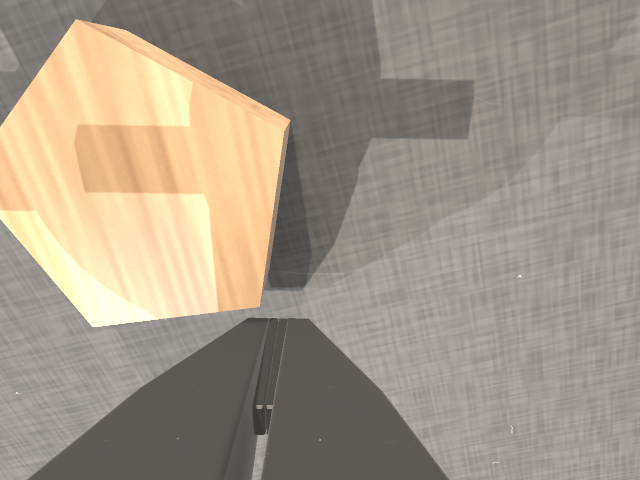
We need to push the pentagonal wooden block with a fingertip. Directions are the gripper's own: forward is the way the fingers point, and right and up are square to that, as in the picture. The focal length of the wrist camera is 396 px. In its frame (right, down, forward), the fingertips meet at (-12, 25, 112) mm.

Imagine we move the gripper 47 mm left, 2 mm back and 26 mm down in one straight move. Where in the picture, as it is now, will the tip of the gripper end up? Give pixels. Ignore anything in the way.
(124, 404)

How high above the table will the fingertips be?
16 mm

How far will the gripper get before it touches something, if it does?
All the way
